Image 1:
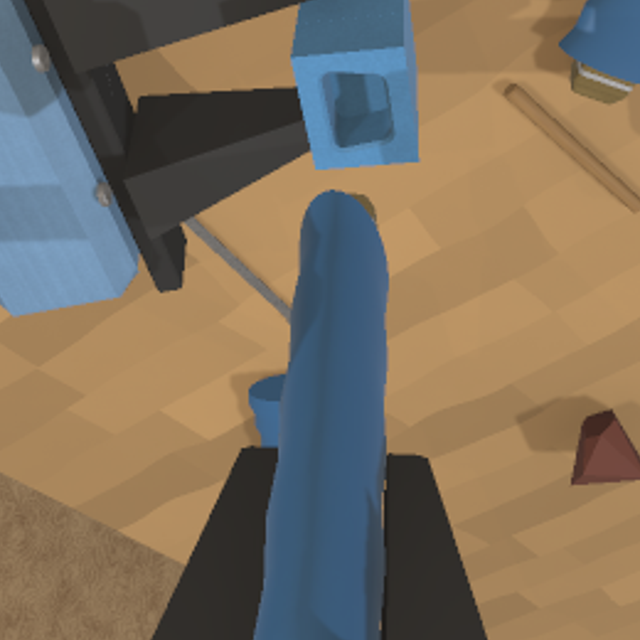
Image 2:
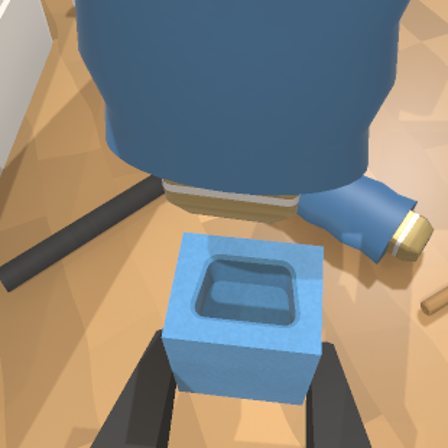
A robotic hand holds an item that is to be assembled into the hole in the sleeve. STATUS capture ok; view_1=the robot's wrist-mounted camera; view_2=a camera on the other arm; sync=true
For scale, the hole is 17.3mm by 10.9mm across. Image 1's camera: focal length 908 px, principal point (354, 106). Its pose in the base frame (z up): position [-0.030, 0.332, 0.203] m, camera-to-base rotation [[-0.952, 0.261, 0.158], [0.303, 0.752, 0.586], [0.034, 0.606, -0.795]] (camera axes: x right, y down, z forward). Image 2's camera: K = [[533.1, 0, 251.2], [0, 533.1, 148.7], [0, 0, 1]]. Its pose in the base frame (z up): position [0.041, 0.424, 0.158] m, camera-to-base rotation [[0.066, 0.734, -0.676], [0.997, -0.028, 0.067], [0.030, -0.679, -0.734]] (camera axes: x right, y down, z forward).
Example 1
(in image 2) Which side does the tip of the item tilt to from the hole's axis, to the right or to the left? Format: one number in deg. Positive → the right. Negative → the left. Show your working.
Tip at (235, 195)
20 mm back along its center line: (234, 85)
If it were straight, that would be at (234, 85)
The difference has a component of 0.0 px to the left
At about 9.85 px/mm, that's 0.0 / 9.85 = 0.0 mm
Its rear end leans asin(0.0 / 20) = 0° that way
Answer: 0
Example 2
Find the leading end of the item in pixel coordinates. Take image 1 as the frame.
(347, 219)
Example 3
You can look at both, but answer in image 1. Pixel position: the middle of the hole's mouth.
(357, 111)
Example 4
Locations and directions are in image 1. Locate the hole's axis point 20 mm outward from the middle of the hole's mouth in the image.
(353, 187)
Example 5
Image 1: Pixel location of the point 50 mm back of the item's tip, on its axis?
(327, 544)
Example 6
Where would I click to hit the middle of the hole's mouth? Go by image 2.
(247, 289)
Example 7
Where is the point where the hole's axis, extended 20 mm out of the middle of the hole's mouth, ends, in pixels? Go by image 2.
(249, 231)
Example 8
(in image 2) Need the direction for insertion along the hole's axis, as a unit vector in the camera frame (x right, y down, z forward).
[-0.02, 0.62, 0.78]
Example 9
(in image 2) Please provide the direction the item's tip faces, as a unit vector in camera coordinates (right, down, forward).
[-0.02, 0.62, 0.78]
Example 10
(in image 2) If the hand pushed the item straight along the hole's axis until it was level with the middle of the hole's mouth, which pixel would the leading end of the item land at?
(236, 288)
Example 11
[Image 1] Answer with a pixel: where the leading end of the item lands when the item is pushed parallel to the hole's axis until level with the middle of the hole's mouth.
(355, 103)
